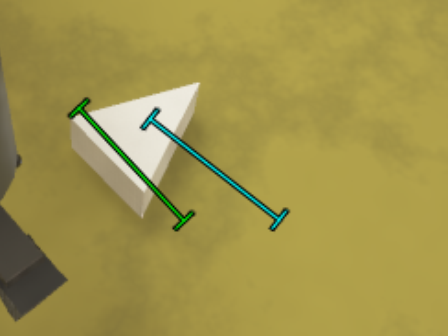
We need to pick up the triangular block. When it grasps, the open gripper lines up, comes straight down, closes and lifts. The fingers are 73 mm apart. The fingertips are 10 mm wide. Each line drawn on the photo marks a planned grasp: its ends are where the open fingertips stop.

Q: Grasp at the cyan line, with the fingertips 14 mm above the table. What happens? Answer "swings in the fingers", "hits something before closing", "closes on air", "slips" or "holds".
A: hits something before closing
